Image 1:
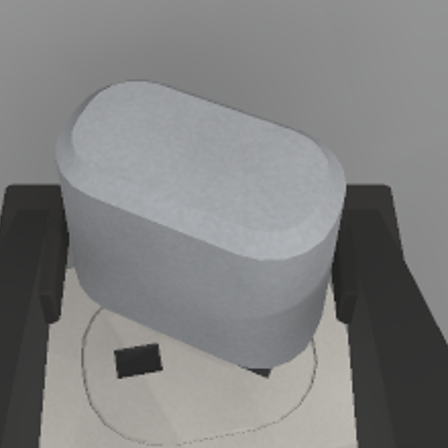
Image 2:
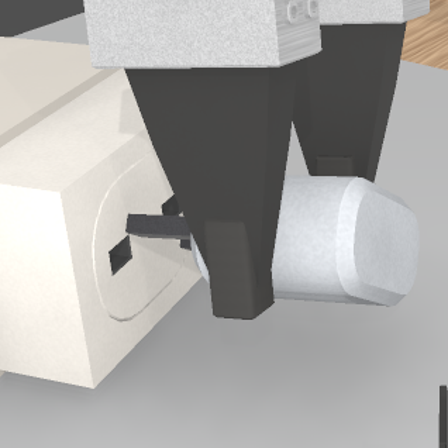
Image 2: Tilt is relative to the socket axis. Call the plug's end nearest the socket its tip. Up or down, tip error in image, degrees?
Down 5°
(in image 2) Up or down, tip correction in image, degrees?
Up 5°
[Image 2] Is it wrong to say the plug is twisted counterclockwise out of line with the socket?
Yes
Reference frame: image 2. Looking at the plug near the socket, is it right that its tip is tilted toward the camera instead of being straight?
No
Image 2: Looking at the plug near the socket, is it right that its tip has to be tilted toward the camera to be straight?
Yes
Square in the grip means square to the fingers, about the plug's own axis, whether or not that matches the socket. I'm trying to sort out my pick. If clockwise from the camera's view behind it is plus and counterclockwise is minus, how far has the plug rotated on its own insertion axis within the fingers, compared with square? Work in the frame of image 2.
25°
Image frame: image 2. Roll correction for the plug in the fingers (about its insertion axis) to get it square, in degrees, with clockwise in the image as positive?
-25°
